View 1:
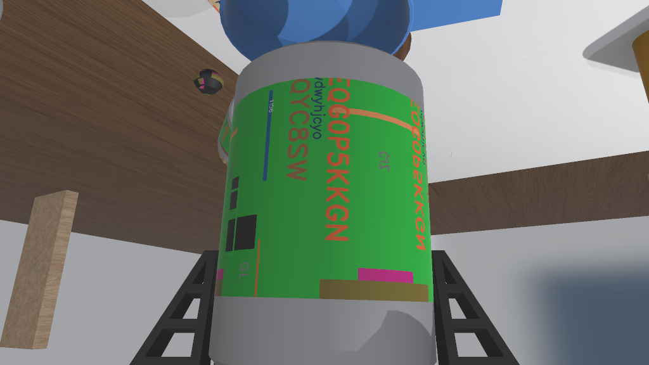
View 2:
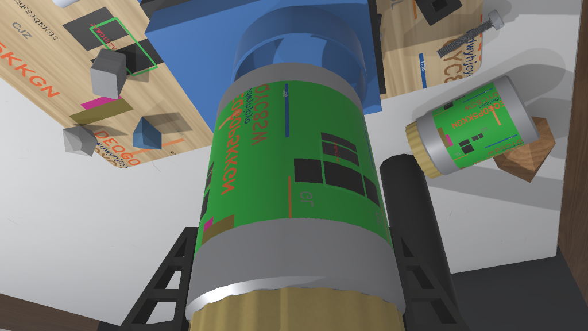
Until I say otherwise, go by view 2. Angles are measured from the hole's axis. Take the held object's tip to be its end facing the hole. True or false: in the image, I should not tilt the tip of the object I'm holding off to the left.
True
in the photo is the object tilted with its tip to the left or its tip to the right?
left
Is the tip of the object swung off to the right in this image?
No.
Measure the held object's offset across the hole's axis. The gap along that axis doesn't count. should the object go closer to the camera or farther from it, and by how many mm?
farther from the camera, 5.6 mm
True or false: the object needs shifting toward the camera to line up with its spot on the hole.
False
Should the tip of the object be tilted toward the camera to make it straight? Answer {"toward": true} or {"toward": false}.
{"toward": true}
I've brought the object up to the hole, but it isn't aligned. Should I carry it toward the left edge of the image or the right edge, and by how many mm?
The right edge, 4.4 mm
